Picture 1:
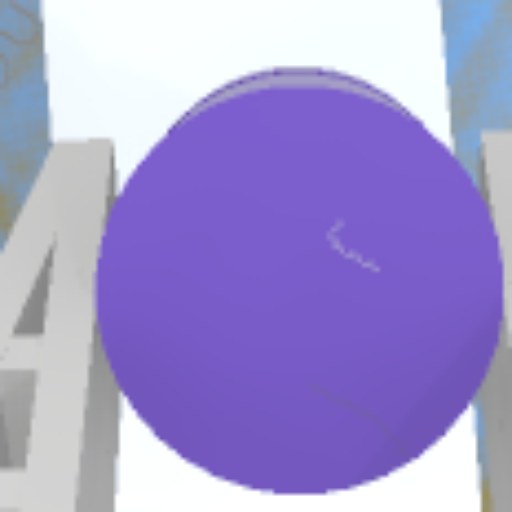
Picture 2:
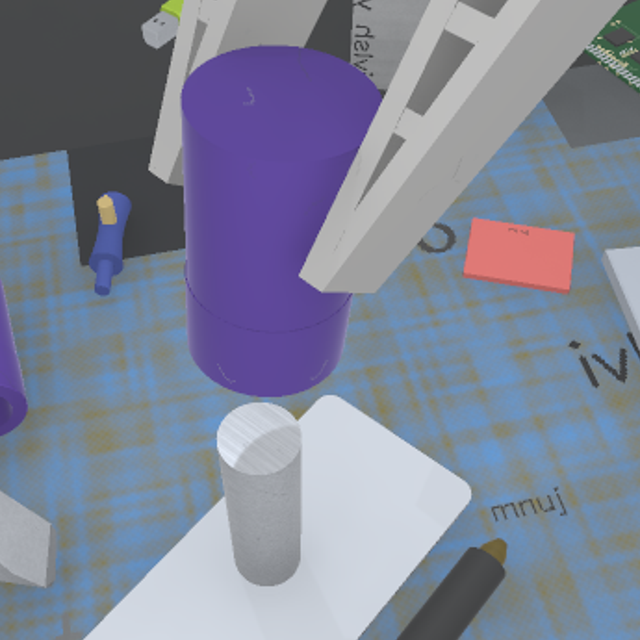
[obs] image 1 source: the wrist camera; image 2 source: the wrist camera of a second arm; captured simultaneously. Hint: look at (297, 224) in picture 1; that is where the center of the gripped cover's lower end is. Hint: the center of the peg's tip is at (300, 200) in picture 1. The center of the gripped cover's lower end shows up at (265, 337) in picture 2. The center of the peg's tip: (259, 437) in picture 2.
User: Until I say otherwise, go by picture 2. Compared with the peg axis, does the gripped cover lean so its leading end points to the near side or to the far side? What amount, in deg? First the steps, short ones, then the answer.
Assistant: If it were straight, the gripped cover would be seen about 38° from end-on
It's seen about 43° from end-on
Its top leans 43 - 38 = 5° to the far side, so its leading end points to the near side
Answer: near side, 5°
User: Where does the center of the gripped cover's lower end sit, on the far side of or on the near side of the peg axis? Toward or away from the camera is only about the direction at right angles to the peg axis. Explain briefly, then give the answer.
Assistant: Leading end at (265, 337), peg at (259, 437)
Gap along the axis ≈ 29.7 mm
Pushed straight on, it lands at (270, 429)
Its miss has a component of 7.5 px to the far side
Scale that way ≈ 4.35 px/mm
Offset = 7.5 / 4.35 = 1.7 mm
Answer: far side
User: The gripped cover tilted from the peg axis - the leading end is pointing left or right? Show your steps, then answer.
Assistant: Leading end at (265, 337)
30 mm back along its center line: (275, 192)
If it were straight, that would be at (258, 204)
The difference has a component of 17.8 px right
At about 7.15 px/mm, that's 17.8 / 7.15 = 2.5 mm
Its top leans asin(2.5 / 30) = 5° that way, so its leading end points left
Answer: left
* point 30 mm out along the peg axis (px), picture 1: (300, 190)
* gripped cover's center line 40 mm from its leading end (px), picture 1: (299, 283)
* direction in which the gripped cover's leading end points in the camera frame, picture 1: [0.00, -0.09, 1.00]
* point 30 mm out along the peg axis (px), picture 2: (252, 344)
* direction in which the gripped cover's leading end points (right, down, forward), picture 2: [-0.05, 0.61, 0.79]
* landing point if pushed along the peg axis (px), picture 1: (298, 230)
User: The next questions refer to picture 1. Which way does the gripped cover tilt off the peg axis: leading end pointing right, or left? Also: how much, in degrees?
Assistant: 0°
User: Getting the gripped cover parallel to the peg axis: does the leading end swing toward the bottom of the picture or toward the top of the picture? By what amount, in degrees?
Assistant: down, 7°
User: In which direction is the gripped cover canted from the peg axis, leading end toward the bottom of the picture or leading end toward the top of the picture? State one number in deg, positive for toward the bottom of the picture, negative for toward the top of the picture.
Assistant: -7
